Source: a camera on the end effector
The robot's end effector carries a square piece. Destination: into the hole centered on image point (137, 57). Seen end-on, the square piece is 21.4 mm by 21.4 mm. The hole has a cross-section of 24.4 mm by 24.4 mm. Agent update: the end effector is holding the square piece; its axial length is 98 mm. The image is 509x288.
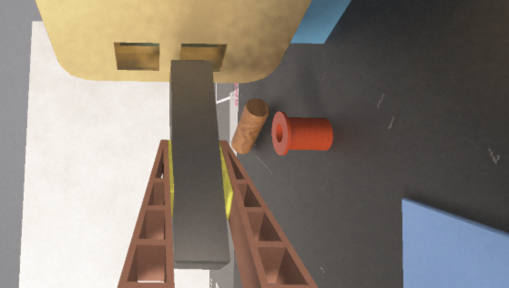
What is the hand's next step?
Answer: Move the square piece 28.7 mm left and 4.6 mm to the near side. Then slide it straight in.
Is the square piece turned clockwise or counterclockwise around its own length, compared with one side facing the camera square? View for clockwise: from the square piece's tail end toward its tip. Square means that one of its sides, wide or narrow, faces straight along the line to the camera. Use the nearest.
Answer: Clockwise
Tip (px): (189, 70)
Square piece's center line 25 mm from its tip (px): (191, 110)
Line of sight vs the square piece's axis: 53.7 degrees
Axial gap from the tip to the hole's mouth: 6.0 mm
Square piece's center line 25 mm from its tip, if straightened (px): (191, 110)
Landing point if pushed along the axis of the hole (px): (188, 62)
